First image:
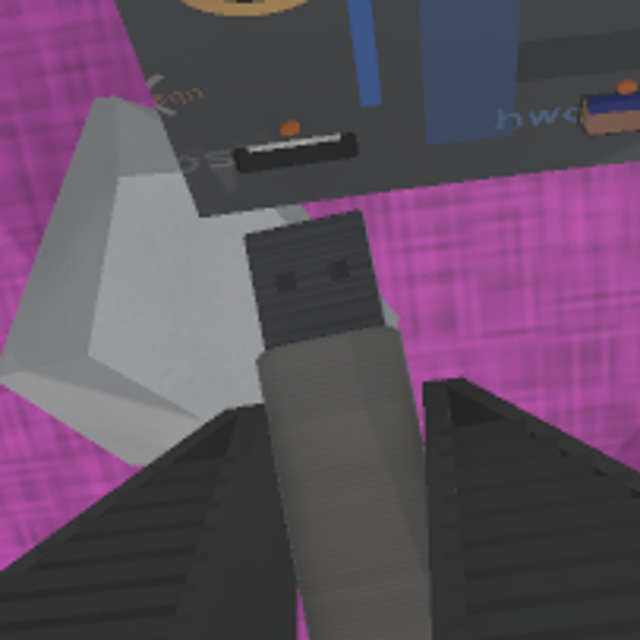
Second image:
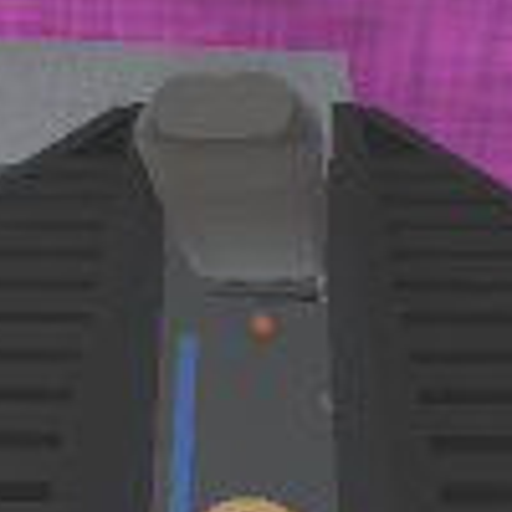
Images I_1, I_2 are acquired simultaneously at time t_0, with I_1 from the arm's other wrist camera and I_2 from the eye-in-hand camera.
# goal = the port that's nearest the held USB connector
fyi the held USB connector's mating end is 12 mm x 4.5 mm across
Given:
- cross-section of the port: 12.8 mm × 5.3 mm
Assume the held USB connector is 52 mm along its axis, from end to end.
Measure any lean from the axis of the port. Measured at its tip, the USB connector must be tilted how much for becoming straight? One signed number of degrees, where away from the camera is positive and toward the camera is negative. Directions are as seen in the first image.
+12°
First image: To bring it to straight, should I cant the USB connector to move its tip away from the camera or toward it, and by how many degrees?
Tip away from the camera, 12°
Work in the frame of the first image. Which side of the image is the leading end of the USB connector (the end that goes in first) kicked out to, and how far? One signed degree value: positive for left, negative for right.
4°
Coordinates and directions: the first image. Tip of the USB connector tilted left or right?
Left
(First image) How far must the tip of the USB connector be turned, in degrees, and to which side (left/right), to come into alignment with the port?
4 degrees, right
